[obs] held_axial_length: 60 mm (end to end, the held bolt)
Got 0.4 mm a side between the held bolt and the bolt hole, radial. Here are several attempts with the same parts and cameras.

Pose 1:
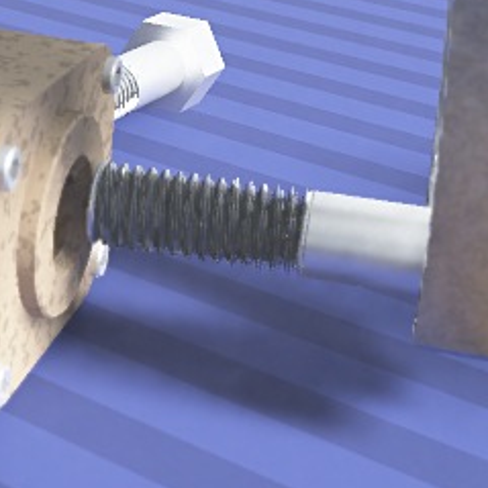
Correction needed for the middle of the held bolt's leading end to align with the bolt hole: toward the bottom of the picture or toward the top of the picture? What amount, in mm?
Down, 2.5 mm

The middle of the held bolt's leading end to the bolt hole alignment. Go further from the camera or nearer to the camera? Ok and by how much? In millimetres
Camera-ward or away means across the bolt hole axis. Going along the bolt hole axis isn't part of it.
Nearer, 4.0 mm
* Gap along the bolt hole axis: 1.7 mm

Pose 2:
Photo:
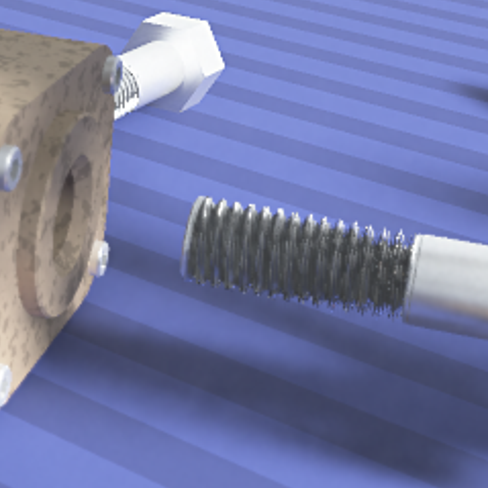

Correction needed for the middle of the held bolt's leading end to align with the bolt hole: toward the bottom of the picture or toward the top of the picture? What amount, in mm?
0.0 mm

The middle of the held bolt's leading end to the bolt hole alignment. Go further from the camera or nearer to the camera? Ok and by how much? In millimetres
0.0 mm
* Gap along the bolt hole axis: 16.5 mm

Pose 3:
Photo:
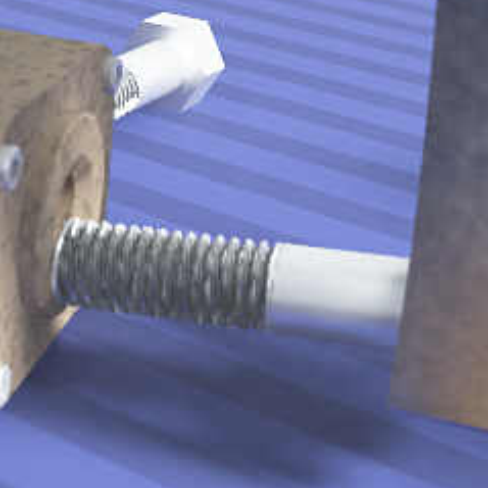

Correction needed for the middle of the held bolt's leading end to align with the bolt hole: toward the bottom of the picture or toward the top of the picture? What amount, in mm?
Up, 6.1 mm

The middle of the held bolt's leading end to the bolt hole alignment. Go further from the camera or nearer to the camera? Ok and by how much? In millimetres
Further, 2.1 mm
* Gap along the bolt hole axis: 0.7 mm

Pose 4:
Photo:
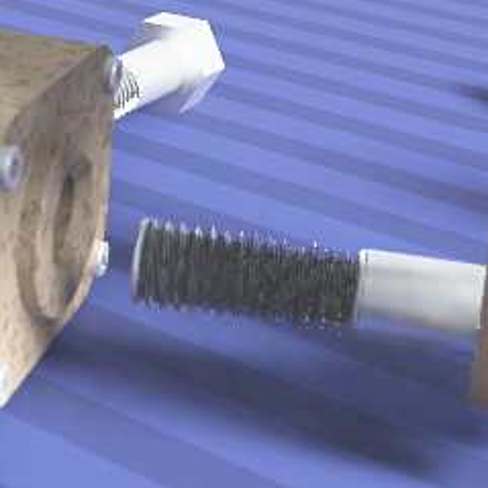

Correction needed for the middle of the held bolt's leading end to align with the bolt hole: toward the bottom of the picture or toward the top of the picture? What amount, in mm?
Up, 4.3 mm

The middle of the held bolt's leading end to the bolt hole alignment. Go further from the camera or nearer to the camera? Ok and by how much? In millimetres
Further, 1.6 mm
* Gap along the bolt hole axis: 10.2 mm

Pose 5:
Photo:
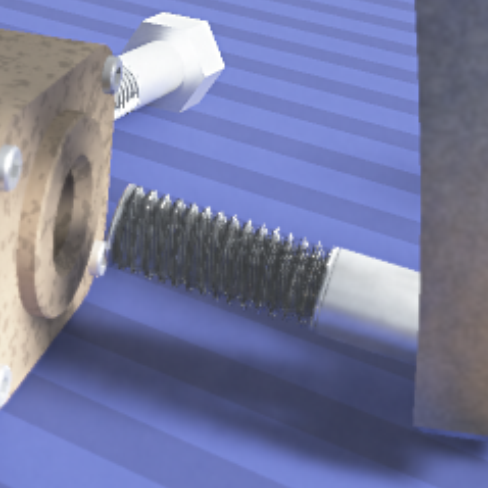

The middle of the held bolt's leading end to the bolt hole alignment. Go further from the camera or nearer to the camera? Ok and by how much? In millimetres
Nearer, 1.8 mm
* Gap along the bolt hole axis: 5.9 mm

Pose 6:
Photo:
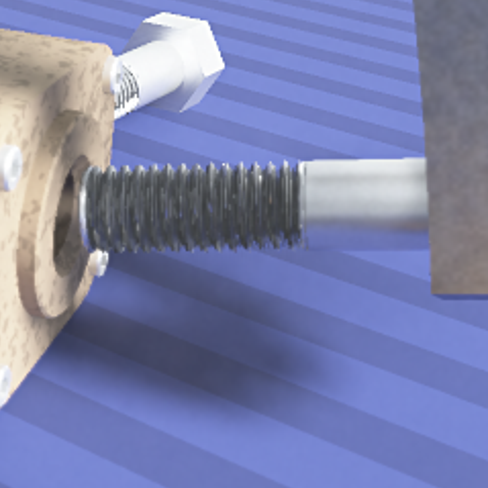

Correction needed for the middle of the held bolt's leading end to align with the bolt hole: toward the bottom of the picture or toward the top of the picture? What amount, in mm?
Down, 1.2 mm

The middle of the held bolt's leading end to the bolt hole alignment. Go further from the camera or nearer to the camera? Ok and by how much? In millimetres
Further, 1.8 mm
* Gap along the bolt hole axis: 2.3 mm

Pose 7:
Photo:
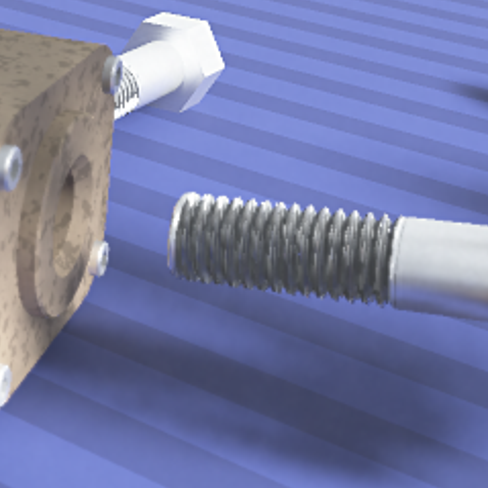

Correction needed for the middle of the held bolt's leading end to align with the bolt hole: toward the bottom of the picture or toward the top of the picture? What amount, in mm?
Down, 0.1 mm

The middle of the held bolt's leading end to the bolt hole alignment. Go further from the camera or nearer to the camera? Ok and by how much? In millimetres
Further, 0.1 mm
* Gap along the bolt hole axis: 15.0 mm

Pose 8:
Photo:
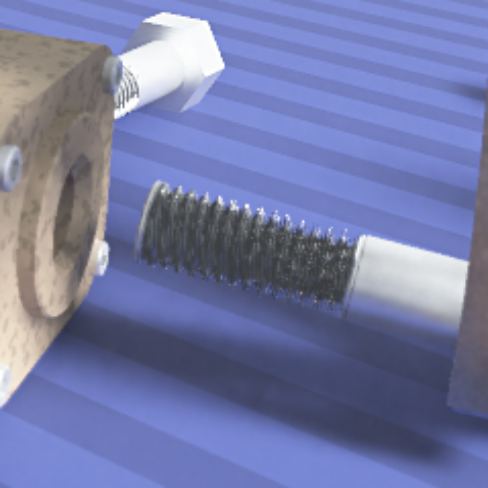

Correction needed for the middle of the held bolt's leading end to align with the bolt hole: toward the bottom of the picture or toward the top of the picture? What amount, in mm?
Down, 1.2 mm

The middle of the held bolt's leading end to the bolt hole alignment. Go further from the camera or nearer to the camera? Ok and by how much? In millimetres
Nearer, 5.1 mm
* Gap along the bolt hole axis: 8.8 mm
